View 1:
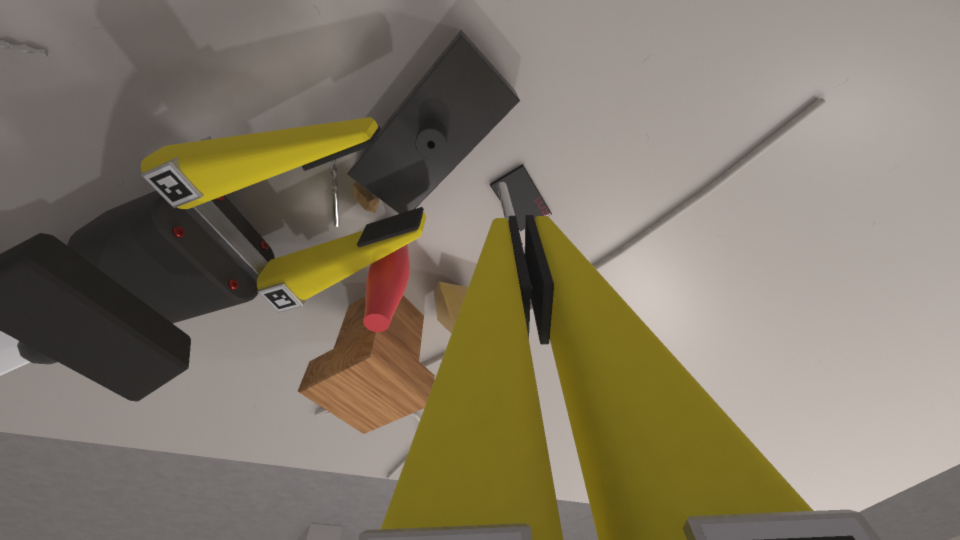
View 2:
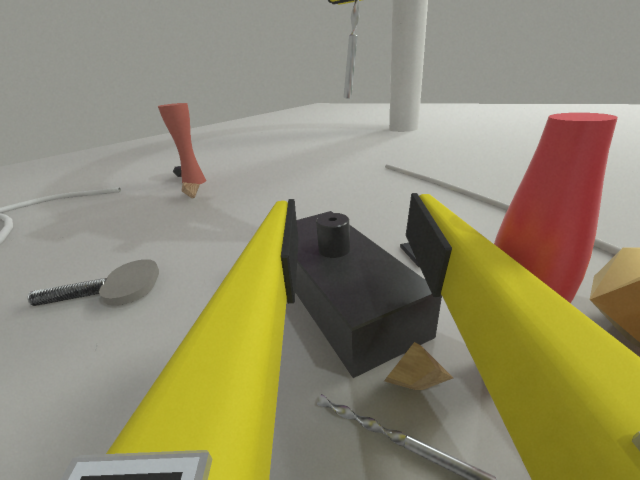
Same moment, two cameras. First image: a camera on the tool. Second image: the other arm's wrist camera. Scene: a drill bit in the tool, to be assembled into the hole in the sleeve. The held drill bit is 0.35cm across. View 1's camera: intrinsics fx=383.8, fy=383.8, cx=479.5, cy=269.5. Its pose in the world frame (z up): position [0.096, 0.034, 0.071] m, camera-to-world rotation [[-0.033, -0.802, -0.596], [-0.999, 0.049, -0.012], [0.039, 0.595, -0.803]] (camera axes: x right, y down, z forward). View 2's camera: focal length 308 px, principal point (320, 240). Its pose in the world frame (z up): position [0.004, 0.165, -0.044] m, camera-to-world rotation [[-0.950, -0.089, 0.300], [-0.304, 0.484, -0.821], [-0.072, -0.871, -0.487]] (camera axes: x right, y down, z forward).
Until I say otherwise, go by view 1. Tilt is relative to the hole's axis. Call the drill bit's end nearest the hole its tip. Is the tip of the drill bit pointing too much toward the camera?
Yes

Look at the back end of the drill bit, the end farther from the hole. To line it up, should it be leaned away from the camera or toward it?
Toward it

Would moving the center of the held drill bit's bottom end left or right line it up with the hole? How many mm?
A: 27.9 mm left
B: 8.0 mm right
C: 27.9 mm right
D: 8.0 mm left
A

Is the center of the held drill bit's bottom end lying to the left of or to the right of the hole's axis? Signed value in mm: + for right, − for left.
27.9

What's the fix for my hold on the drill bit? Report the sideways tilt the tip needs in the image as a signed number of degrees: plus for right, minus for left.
4°
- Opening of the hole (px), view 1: (431, 144)
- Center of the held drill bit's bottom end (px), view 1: (501, 185)
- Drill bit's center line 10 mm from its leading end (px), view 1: (505, 201)
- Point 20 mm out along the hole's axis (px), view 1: (427, 161)
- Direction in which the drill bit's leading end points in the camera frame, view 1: [-0.10, -0.69, 0.72]
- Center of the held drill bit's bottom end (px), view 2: (347, 98)
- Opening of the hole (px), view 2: (332, 219)
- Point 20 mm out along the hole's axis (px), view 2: (329, 173)
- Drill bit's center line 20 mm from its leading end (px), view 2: (352, 43)
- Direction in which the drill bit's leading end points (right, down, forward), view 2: [-0.06, 0.88, 0.47]
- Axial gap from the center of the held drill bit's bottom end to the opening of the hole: 44.3 mm
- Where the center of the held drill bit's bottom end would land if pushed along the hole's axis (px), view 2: (349, 195)
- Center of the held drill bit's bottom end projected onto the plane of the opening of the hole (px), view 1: (493, 144)
